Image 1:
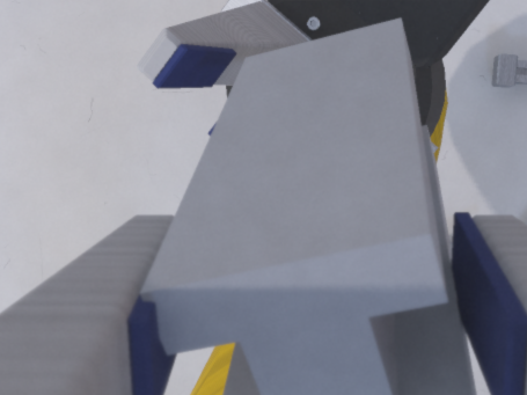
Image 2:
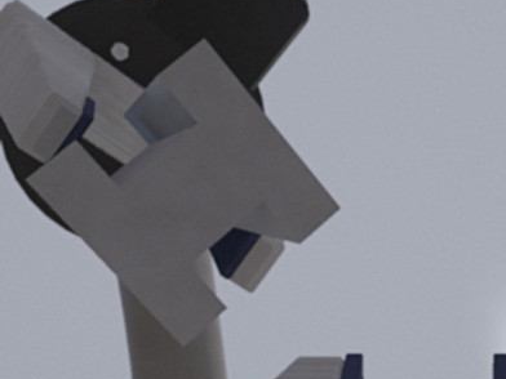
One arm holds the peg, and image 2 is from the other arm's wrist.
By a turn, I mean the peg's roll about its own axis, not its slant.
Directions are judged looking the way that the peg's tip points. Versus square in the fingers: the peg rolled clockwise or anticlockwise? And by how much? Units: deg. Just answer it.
anticlockwise, 16 degrees
